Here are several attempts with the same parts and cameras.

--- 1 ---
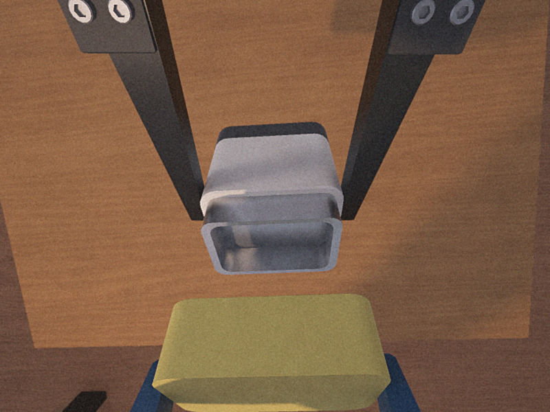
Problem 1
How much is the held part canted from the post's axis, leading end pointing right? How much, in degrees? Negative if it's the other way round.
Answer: 0

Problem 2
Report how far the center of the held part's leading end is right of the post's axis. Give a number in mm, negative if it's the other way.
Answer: 0.0

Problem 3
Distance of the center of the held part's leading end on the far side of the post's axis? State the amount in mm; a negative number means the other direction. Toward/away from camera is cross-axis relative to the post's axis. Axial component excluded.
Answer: 0.0
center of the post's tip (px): (273, 249)
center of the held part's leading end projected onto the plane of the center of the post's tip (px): (273, 249)
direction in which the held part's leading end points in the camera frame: [0.00, -0.69, 0.72]

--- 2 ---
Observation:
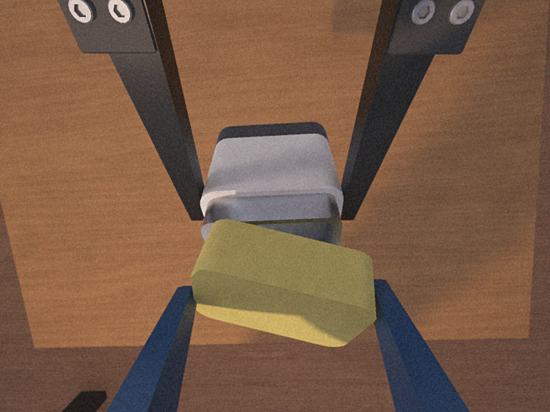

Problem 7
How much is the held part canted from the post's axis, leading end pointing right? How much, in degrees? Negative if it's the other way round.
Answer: 10

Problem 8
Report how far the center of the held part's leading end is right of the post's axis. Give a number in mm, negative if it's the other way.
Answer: 3.9

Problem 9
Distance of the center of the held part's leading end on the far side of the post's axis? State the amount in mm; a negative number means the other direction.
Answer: -0.4
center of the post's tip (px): (273, 249)
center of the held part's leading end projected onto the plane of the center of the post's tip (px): (284, 248)
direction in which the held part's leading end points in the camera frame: [0.18, -0.72, 0.67]

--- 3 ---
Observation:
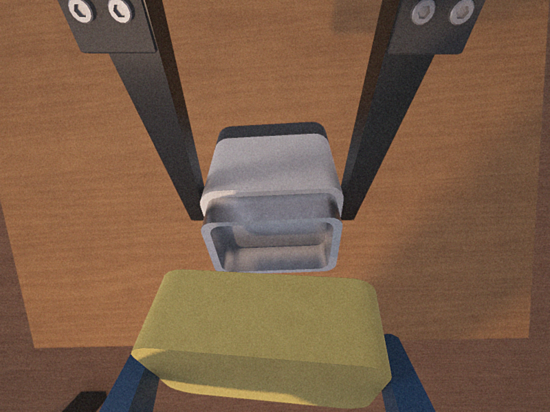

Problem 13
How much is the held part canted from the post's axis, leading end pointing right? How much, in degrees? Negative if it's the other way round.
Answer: 6

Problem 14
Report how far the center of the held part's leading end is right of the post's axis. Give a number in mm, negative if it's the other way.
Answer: -1.2

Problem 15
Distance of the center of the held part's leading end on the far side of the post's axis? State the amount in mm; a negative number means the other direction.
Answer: -8.7
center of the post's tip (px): (273, 249)
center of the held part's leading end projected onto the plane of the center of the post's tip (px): (269, 233)
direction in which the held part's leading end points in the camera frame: [0.09, -0.69, 0.71]
